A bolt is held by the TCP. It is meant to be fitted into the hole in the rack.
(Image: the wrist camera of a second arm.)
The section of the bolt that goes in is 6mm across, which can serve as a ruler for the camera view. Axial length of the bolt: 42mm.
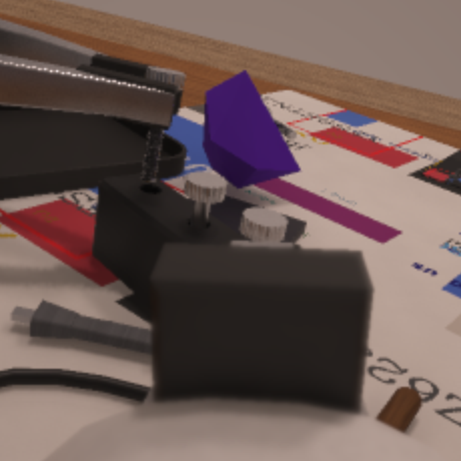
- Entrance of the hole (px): (151, 189)
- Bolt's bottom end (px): (148, 180)
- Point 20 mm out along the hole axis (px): (158, 139)
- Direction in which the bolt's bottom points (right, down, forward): [-0.18, 0.92, 0.35]
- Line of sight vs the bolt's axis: 75°
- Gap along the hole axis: 1 mm
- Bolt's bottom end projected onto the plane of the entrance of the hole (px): (147, 184)

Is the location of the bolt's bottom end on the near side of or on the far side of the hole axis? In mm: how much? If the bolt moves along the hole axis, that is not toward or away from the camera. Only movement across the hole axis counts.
Far side, 4 mm

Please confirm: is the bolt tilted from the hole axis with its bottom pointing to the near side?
Yes

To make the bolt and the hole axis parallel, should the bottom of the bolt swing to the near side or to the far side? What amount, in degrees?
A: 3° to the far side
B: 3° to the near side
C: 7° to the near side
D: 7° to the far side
D
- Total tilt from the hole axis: 8°
